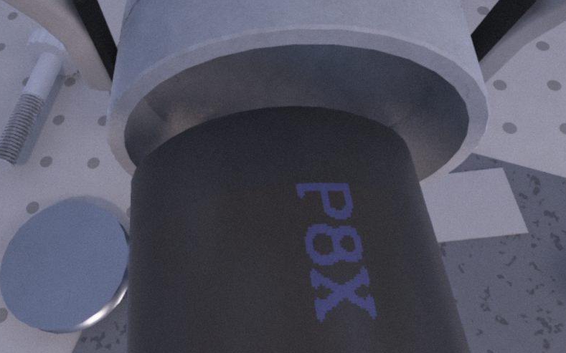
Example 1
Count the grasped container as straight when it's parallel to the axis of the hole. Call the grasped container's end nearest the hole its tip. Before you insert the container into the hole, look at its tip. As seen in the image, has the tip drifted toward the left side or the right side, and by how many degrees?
The left side, 5.2 degrees
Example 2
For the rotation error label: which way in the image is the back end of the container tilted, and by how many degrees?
Right, 5.2°
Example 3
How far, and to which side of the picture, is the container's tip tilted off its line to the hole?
5.2° to the left
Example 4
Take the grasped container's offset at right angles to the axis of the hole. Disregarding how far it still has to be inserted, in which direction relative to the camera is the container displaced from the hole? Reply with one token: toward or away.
away
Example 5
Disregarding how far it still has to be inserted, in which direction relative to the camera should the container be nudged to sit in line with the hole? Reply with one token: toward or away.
toward
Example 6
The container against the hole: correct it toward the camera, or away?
toward the camera
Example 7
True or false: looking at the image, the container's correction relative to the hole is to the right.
True
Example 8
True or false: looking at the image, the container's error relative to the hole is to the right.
False
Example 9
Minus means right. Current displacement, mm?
4.2 mm
